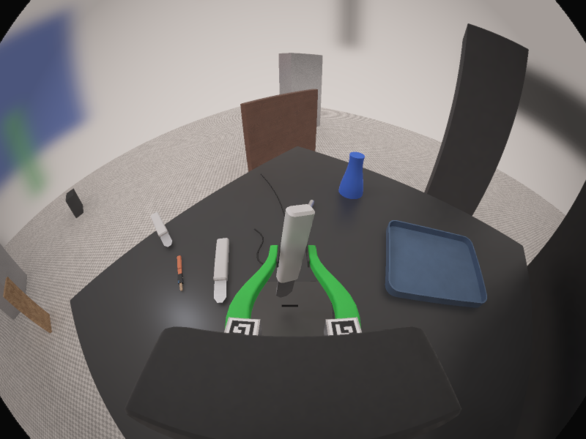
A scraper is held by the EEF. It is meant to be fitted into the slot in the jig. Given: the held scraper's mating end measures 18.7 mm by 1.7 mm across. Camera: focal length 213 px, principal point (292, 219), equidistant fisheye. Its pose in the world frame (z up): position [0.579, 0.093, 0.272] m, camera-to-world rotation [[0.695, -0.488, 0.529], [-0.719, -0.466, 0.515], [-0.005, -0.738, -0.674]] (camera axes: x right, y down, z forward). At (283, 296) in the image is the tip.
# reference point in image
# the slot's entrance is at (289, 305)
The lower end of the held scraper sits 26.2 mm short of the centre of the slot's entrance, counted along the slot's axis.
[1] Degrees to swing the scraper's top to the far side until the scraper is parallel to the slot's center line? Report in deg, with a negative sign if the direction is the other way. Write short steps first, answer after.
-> If it were straight, the scraper would be seen about 27° from end-on
It's seen about 32° from end-on
Its top leans 32 - 27 = 5° to the far side, so its tip points to the near side
Final answer: -5
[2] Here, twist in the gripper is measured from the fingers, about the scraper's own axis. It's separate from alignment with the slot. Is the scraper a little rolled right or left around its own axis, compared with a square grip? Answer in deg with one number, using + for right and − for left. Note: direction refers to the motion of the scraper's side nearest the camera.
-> +23
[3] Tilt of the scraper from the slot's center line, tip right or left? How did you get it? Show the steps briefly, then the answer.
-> Tip at (283, 296)
50 mm back along its center line: (288, 269)
If it were straight, that would be at (280, 272)
The difference has a component of 8.0 px right
At about 1.07 px/mm, that's 8.0 / 1.07 = 7.5 mm
Its top leans asin(7.5 / 50) = 9° that way, so its tip points left
Final answer: Left
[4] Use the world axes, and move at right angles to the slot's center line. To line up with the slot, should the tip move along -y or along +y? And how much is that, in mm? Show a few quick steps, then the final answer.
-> Move right ≈ 6.9 mm, along [0.75, -0.66, 0.00]
Move to the far side ≈ -0.4 mm, along [0.66, 0.75, 0.00]
y: 6.9 × -0.66 + -0.4 × 0.75 = -4.9 mm
Final answer: 4.9 mm -y
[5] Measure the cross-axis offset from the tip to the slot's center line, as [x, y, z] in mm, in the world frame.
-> [4.9, -4.9, 0.0]
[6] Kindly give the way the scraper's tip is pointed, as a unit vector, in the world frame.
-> [-0.16, 0.05, -0.99]
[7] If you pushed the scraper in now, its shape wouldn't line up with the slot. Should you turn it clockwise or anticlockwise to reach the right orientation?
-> Turn it clockwise.
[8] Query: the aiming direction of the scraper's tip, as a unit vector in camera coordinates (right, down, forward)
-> [-0.14, 0.78, 0.60]
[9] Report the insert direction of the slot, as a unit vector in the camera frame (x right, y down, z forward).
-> [0.01, 0.74, 0.67]
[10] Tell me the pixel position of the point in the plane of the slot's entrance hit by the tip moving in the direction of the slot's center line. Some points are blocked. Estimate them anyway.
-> (284, 305)
